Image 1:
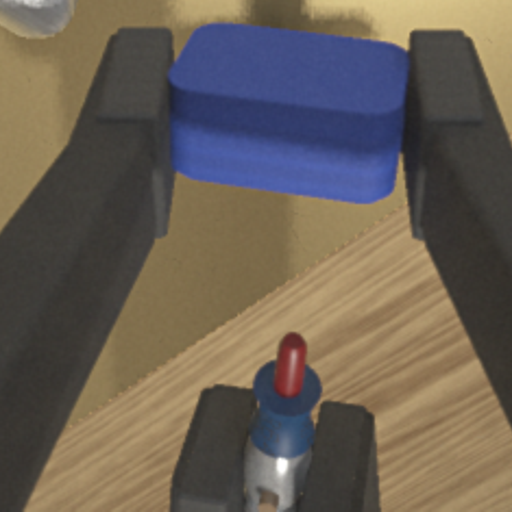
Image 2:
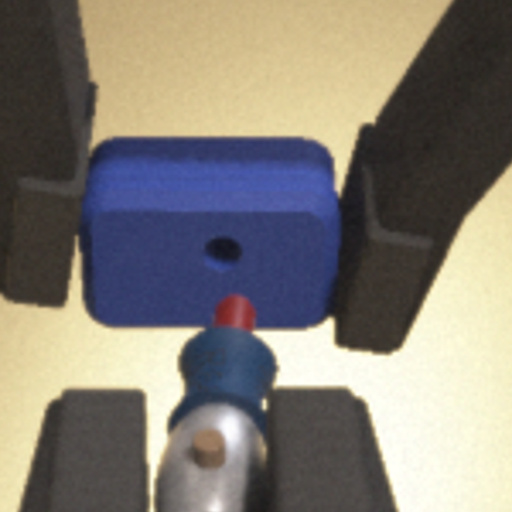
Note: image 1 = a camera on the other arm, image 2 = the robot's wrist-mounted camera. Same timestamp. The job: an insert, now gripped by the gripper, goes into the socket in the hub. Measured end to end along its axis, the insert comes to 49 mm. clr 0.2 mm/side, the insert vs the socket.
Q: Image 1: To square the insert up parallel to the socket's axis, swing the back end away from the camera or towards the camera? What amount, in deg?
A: towards, 4.5 degrees

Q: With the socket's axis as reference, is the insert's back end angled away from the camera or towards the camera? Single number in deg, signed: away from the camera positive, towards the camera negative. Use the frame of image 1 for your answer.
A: 4.5

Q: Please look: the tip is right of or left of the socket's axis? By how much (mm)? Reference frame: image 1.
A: right, 1 mm

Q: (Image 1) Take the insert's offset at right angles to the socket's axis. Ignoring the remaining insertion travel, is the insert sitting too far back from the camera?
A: No.

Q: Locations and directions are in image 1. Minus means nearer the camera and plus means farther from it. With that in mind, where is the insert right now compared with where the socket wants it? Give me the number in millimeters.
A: -9 mm

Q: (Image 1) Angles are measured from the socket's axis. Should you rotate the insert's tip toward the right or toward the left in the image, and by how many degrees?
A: Toward the left, 3.4°

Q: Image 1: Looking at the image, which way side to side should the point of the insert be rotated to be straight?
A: Left
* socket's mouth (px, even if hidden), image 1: (297, 168)
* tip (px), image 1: (293, 340)
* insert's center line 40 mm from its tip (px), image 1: (271, 506)
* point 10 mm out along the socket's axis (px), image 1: (294, 223)
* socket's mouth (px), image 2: (222, 253)
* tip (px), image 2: (235, 306)
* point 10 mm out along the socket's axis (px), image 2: (221, 298)
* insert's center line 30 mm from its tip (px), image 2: (209, 502)
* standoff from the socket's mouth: 25 mm
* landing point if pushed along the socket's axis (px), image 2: (238, 194)
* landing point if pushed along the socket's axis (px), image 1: (300, 206)

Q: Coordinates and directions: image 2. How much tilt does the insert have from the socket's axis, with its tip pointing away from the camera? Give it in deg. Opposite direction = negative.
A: -4.0

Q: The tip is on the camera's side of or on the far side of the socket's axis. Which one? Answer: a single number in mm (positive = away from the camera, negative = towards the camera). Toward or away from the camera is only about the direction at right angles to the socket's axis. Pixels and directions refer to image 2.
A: -9

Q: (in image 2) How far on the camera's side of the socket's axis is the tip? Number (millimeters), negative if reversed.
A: 9
